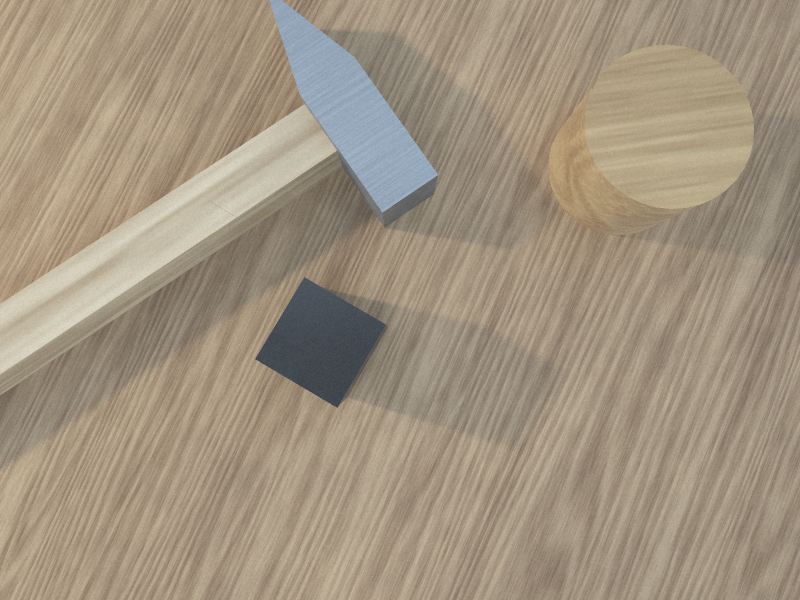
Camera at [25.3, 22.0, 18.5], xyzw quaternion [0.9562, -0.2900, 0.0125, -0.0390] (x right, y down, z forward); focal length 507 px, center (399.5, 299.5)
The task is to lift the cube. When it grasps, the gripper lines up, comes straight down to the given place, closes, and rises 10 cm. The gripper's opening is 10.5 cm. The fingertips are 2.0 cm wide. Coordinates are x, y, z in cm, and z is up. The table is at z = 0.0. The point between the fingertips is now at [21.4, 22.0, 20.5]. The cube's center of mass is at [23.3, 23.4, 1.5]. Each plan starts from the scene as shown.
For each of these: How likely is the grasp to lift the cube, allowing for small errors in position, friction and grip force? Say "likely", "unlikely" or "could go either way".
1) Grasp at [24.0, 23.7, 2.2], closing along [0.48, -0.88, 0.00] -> likely
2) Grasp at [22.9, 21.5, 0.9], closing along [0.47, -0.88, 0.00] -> likely
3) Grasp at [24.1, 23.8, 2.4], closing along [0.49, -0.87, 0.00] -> likely
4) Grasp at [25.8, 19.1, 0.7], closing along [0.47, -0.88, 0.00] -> unlikely
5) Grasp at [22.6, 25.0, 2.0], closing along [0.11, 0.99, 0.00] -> likely
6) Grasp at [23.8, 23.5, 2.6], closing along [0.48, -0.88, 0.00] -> likely
